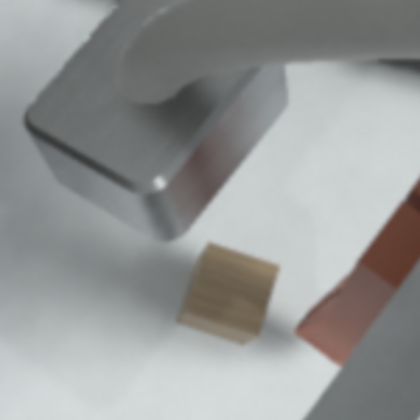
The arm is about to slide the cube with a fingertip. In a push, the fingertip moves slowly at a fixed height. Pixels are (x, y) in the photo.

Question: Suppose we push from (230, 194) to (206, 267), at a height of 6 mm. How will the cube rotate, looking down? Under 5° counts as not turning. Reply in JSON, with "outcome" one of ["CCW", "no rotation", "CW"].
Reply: {"outcome": "CCW"}
